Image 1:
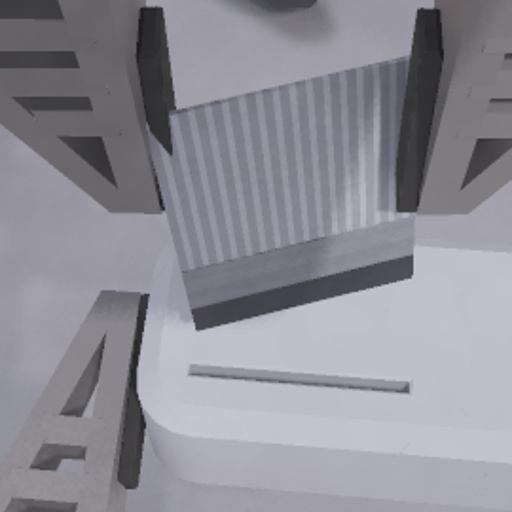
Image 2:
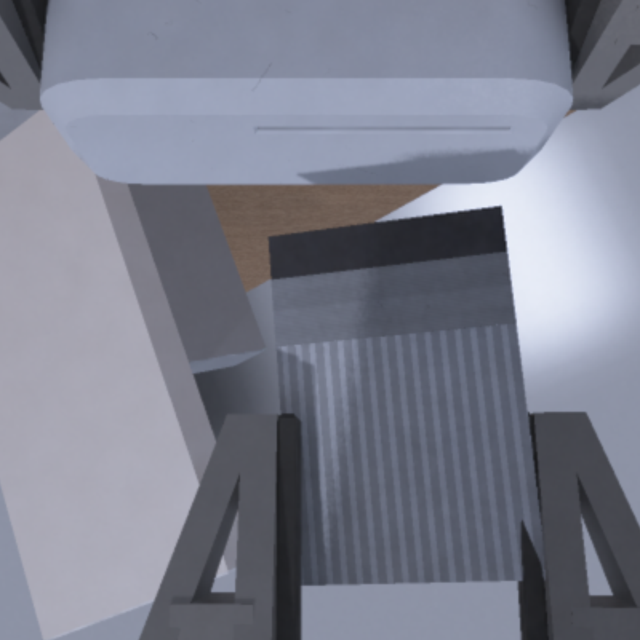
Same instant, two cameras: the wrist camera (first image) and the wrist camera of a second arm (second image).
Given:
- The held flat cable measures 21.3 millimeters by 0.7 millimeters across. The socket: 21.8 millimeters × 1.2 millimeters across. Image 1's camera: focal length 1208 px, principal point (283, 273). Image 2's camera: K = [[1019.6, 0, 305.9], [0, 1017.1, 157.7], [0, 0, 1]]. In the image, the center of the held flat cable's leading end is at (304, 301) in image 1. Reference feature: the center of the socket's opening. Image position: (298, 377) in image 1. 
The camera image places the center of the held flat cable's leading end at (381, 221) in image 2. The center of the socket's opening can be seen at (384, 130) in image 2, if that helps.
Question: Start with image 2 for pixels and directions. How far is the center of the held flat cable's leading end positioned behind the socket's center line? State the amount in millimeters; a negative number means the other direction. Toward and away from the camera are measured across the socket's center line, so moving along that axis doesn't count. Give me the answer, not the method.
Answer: 5

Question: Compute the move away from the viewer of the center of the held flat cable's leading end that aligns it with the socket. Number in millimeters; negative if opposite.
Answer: -5

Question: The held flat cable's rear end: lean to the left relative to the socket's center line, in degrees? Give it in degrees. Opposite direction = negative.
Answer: -4

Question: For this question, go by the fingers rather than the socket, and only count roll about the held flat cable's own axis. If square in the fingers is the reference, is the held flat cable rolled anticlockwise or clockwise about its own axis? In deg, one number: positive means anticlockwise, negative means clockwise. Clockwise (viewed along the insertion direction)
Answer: 14

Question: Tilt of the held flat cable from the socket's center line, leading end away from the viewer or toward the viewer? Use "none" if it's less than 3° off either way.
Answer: Toward

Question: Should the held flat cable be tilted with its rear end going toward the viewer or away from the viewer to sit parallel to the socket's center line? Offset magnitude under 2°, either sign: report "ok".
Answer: Toward

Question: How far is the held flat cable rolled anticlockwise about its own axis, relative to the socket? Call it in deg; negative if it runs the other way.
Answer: 19

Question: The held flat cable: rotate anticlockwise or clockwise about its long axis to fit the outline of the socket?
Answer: Clockwise
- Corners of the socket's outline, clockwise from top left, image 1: (189, 362), (410, 380), (409, 391), (187, 373)
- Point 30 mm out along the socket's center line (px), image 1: (302, 216)
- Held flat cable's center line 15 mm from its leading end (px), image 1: (294, 207)
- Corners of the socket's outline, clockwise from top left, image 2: (257, 128), (512, 128), (509, 133), (258, 133)
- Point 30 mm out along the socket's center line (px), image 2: (393, 496)
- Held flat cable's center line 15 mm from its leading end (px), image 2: (397, 394)
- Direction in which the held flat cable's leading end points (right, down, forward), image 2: [-0.08, -0.97, 0.24]
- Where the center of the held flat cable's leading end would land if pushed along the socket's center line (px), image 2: (379, 148)
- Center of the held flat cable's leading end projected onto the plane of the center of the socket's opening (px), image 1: (303, 333)
